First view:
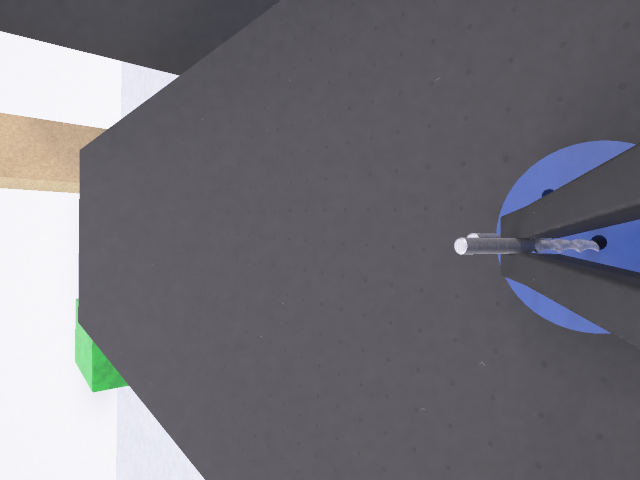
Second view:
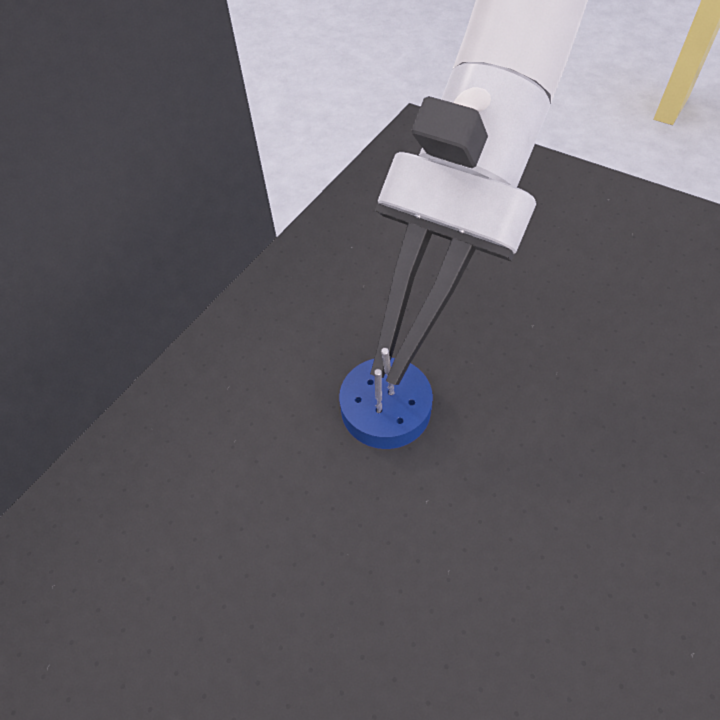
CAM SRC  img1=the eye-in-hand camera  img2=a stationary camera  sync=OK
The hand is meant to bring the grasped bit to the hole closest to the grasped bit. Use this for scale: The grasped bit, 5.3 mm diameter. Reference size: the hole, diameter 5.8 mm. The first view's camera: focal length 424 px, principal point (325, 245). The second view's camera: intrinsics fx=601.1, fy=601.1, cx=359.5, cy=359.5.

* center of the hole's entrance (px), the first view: (598, 242)
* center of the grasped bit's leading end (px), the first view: (594, 245)
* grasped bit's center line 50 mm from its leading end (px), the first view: (513, 245)
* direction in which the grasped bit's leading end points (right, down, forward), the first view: [0.87, 0.00, 0.50]
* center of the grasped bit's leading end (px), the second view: (391, 393)
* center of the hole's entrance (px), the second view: (390, 392)
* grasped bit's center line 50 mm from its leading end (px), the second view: (387, 366)
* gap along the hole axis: 0.4 mm
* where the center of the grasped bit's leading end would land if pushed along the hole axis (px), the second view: (391, 393)
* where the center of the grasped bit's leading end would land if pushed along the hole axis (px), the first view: (595, 245)
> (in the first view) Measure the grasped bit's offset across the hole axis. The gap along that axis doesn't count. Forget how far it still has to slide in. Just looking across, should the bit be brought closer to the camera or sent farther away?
closer
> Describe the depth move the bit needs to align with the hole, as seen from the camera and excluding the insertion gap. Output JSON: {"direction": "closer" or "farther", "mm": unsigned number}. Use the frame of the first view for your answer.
{"direction": "closer", "mm": 1.1}
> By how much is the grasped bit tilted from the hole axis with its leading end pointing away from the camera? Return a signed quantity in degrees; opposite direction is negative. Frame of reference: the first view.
-8
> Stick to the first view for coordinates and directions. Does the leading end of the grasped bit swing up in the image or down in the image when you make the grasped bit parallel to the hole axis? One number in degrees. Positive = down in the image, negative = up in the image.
0
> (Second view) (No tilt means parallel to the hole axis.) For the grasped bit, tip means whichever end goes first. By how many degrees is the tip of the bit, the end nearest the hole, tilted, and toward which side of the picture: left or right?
4° to the right
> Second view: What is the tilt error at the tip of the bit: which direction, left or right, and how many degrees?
Right, 4°
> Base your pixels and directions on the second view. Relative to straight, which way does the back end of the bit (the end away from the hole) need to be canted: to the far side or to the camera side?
Far side
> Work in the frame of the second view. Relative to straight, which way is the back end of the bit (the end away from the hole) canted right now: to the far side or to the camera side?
Camera side
